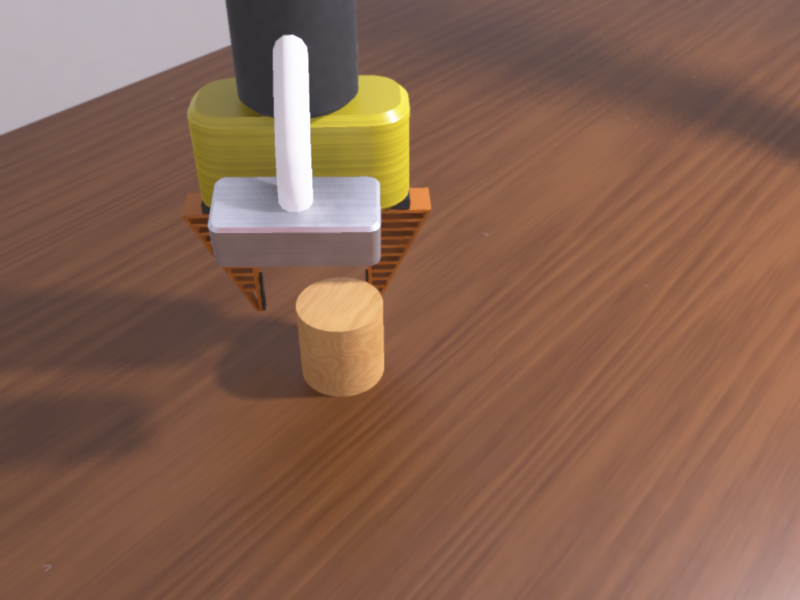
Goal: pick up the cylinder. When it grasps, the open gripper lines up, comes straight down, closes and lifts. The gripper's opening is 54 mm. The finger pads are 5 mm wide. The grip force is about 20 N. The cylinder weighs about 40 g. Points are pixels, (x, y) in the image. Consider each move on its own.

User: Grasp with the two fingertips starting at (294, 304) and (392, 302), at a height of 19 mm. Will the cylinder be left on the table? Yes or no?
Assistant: Yes

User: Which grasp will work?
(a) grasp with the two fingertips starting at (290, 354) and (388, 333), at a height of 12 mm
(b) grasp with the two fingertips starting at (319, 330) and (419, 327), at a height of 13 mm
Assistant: (a)

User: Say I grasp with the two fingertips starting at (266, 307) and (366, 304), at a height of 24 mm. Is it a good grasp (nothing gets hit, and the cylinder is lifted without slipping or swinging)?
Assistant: No

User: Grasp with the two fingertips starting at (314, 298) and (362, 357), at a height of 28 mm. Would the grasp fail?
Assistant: No

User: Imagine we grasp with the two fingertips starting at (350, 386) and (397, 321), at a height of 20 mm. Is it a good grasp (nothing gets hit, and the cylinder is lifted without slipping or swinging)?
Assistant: No.

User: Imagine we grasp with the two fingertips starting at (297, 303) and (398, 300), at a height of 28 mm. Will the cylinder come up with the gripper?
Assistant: No

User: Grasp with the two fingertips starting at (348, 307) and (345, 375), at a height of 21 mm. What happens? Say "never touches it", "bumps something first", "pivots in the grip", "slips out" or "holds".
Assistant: holds

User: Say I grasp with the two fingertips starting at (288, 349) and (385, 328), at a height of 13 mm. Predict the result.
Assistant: It's held firmly, and lifts cleanly.

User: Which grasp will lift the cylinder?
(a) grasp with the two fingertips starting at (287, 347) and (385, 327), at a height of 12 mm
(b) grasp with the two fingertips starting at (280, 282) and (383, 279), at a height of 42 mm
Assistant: (a)

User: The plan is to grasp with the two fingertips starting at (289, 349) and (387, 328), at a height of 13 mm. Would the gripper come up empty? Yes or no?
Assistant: No
